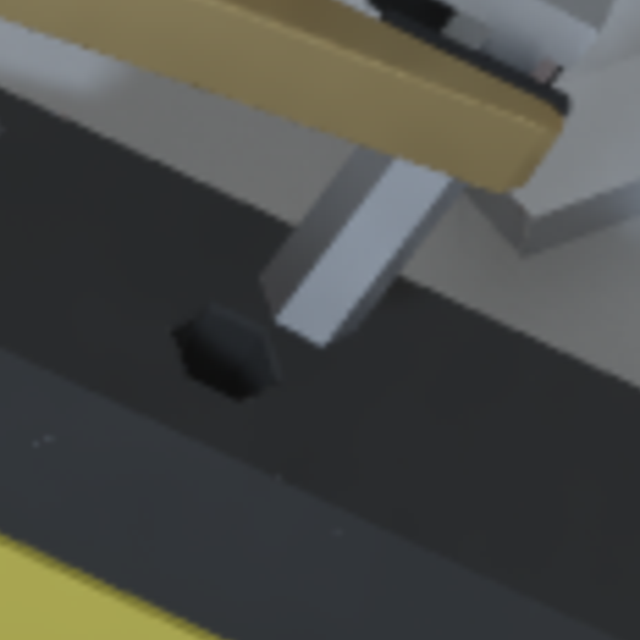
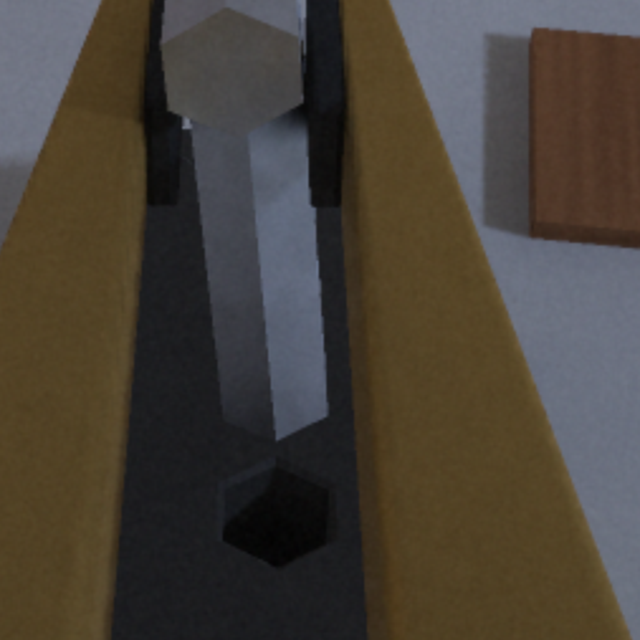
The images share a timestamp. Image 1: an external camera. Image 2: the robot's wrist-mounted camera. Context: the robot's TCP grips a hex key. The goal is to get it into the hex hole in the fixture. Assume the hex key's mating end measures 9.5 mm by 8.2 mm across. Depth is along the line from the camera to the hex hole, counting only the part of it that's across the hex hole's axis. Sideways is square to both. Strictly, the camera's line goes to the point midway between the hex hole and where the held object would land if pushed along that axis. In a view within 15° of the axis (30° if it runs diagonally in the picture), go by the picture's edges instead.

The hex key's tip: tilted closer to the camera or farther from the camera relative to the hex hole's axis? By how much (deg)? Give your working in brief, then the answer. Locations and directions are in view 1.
Tip at (304, 307)
30 mm back along its center line: (474, 82)
If it were straight, that would be at (449, 91)
The difference has a component of 22.5 px farther from the camera
At about 7.93 px/mm, that's 22.5 / 7.93 = 2.8 mm
Its rear end leans asin(2.8 / 30) = 5° that way, so its tip points closer to the camera
Answer: Closer, 5 deg
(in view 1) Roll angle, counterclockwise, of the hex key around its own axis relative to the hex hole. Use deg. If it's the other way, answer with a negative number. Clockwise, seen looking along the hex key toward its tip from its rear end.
-1
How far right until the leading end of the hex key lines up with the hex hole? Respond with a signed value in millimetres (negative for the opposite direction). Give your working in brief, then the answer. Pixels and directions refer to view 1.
Tip at (304, 307), hex hole at (226, 351)
Gap along the axis ≈ 8.9 mm
Pushed straight in, it lands at (263, 368)
Its miss has a component of 39.9 px right
Scale that way ≈ 11.55 px/mm
Offset = 39.9 / 11.55 = 3.5 mm
Answer: -3.5
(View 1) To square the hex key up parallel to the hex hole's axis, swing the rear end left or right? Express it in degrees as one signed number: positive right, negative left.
-3
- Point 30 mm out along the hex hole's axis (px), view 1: (365, 140)
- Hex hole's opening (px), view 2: (276, 511)
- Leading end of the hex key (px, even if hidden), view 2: (276, 401)
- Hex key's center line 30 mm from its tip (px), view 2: (248, 92)
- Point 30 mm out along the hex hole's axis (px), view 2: (284, 237)
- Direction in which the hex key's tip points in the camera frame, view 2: [0.07, 0.87, 0.50]
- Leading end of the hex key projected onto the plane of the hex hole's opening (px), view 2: (274, 475)
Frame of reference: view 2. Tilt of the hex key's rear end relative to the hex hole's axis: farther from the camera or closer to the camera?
Farther
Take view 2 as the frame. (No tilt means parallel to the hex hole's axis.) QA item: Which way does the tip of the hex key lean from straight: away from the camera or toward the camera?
The tip leans 3° toward the camera.
